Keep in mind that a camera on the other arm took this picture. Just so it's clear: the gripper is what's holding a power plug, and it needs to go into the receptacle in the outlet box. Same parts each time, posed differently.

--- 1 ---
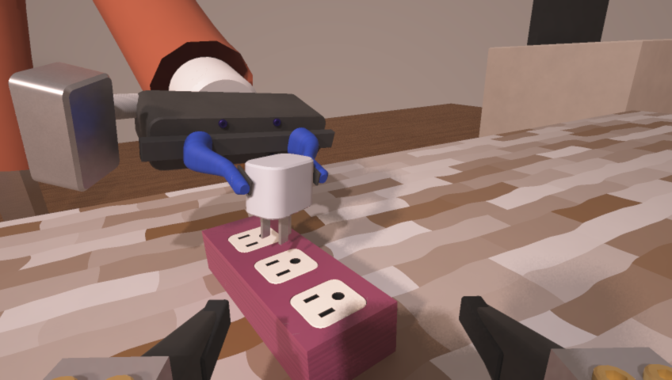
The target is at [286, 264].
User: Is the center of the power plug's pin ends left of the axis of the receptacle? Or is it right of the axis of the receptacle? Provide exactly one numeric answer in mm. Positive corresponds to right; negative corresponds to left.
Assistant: -1.6

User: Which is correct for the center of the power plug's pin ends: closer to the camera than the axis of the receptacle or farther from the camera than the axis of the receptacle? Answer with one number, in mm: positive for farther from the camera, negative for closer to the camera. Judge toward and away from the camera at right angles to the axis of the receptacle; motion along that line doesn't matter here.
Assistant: +8.8

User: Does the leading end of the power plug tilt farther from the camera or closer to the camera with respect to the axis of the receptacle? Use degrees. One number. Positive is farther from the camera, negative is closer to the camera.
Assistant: -2.9
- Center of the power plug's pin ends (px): [280, 236]
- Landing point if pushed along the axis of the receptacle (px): [282, 256]
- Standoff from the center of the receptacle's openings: 12.9 mm

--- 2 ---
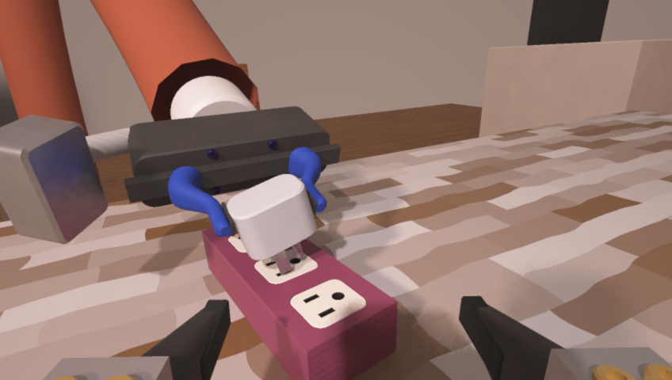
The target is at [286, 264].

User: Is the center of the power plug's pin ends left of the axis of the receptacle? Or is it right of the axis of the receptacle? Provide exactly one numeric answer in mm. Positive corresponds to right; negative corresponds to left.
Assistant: +2.4

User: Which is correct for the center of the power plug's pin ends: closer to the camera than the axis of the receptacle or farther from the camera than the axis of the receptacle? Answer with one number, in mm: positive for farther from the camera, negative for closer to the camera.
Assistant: -3.8

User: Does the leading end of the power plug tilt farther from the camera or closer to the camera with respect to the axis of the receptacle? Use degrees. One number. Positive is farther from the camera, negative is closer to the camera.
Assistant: +10.1
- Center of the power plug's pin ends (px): [290, 260]
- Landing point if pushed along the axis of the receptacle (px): [290, 267]
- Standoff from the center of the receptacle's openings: 4.4 mm

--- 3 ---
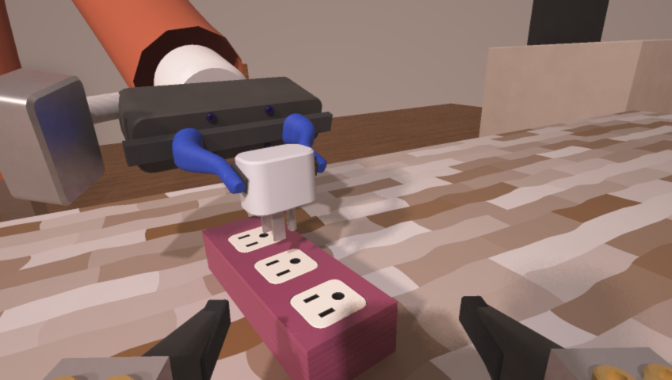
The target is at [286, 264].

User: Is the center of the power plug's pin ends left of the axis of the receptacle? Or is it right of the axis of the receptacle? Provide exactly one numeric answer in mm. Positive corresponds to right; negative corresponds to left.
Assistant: 0.0

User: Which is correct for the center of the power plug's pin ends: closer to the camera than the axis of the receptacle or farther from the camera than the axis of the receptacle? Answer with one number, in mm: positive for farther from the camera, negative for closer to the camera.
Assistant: 0.0

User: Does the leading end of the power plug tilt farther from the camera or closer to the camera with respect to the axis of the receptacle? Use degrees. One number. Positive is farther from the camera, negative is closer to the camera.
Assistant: 0.0
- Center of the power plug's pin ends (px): [282, 232]
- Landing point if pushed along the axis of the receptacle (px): [286, 264]
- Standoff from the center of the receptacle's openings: 19.7 mm

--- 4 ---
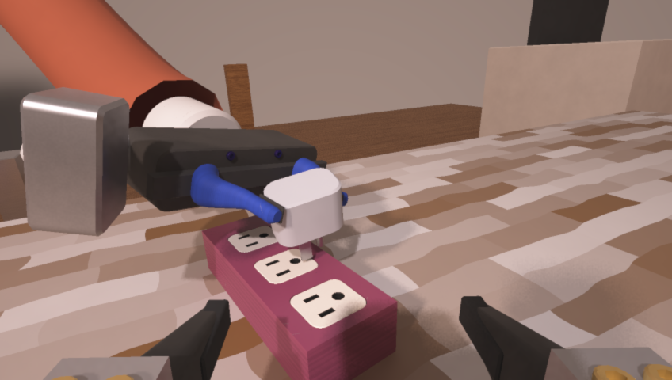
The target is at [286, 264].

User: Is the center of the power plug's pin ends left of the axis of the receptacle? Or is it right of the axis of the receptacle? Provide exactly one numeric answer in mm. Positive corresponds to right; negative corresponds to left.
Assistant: +14.8

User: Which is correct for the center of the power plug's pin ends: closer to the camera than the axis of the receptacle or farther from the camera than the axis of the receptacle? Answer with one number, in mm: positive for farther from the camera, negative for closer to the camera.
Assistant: +6.4

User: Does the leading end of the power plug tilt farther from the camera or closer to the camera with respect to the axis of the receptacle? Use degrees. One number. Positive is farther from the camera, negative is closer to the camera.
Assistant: +16.4
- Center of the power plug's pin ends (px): [311, 248]
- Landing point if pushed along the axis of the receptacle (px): [311, 256]
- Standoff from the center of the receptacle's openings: 5.2 mm

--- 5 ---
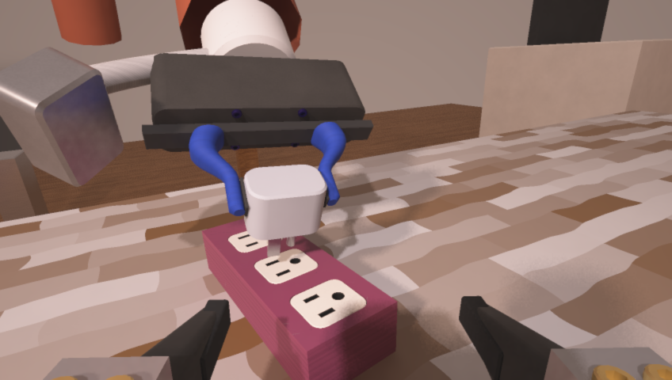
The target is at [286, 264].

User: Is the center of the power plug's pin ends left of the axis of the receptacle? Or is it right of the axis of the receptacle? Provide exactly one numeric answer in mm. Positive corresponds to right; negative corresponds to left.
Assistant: -2.1

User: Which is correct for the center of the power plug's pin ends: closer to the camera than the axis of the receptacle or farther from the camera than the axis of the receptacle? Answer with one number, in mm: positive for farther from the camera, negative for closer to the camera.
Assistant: -0.4

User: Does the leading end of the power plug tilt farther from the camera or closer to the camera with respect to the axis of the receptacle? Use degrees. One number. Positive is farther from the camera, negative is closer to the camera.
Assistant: +18.3
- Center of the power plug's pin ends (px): [280, 245]
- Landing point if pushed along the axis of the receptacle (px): [282, 265]
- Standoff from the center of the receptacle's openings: 12.4 mm

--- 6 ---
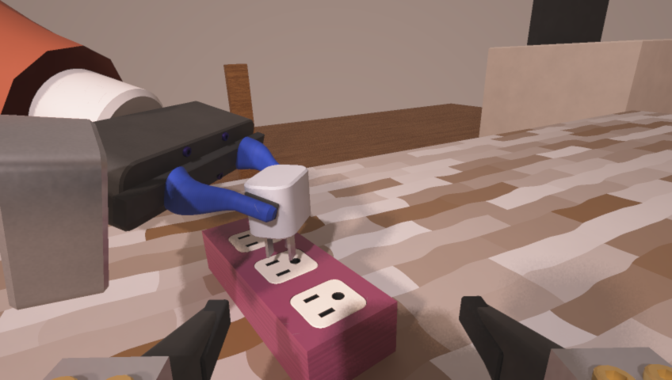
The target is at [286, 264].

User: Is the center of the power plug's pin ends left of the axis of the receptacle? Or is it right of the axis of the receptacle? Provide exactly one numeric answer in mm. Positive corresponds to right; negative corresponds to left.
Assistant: +0.1

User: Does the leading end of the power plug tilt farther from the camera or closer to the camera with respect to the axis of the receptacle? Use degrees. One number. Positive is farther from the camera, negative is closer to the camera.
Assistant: 0.0
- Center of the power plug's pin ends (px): [285, 251]
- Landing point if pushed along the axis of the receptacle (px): [286, 264]
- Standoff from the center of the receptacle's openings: 8.1 mm

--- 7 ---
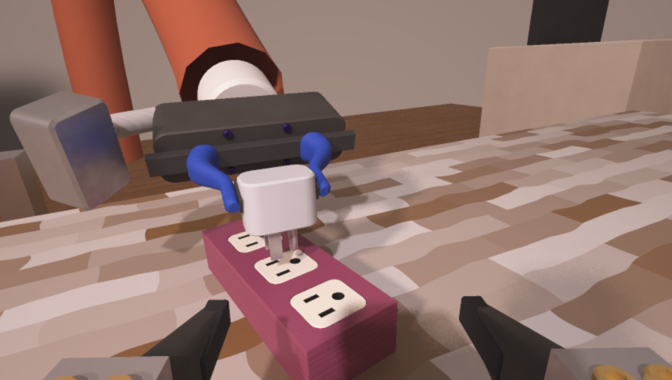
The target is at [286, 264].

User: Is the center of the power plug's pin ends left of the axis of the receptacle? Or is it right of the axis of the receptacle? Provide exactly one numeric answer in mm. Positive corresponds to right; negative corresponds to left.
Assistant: -0.6

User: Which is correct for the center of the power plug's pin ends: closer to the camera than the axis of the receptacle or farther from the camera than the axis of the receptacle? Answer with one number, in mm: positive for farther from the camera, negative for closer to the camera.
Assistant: -1.6

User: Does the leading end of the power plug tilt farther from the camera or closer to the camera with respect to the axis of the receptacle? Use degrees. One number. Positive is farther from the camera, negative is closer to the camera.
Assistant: 0.0
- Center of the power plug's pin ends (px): [283, 251]
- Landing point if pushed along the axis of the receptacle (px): [285, 266]
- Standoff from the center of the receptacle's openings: 9.2 mm
